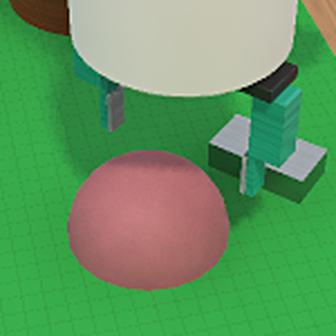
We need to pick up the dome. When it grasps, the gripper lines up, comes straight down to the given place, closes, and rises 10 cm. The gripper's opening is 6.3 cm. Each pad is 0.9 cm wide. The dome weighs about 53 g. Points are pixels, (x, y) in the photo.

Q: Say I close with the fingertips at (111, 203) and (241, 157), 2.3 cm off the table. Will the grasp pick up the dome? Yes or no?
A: No
